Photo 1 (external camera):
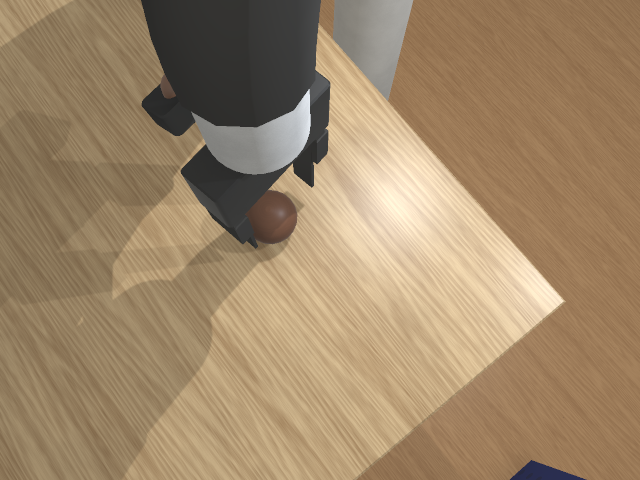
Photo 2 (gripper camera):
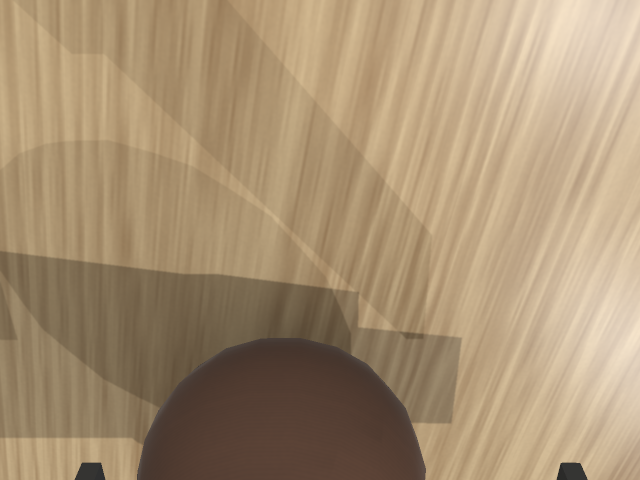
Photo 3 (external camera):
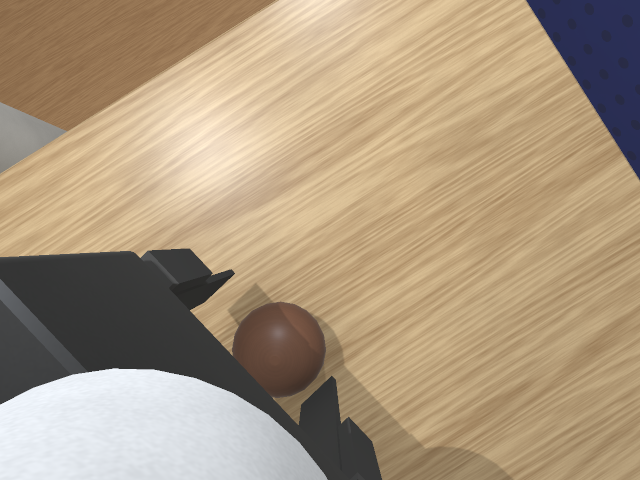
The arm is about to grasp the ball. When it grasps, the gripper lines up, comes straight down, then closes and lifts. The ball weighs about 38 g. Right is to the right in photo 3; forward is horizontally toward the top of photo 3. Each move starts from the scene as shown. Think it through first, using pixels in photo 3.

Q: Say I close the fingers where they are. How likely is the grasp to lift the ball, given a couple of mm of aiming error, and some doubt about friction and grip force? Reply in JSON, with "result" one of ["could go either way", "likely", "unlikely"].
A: Open fingertips: (220, 287) and (316, 389)
Their height above the table: 2.9 cm
Way in: clear.
The fingers overlap it by 2.0 cm from their tips.
Width at the pads: 4.7 cm
Once gripped, the pads press on it about 10° from head-on.
Weight: about 38 g
Center of mass: (279, 348), 0.1 cm horizontally from the middle of where it's gripped
The pads can hold that.
Answer: {"result": "likely"}

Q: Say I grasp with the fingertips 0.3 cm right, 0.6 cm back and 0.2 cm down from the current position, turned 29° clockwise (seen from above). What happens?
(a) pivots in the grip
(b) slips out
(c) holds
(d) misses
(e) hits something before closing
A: Open fingertips: (257, 281) and (291, 416)
Their height above the table: 2.8 cm
Way in: clear.
The fingers overlap it by 2.2 cm from their tips.
Width at the pads: 4.7 cm
Once gripped, the pads press on it about 10° from head-on.
Weight: about 38 g
Center of mass: (279, 348), 0.2 cm horizontally from the middle of where it's gripped
The pads can hold that.
Answer: c

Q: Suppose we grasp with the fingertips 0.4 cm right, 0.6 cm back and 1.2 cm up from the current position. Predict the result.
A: Open fingertips: (223, 303) and (325, 410)
Their height above the table: 4.2 cm
Way in: clear.
The fingers overlap it by 0.8 cm from their tips.
They meet a corner or a slope.
That's too steep for friction to hold.
Answer: It slips out of the fingers as they lift.
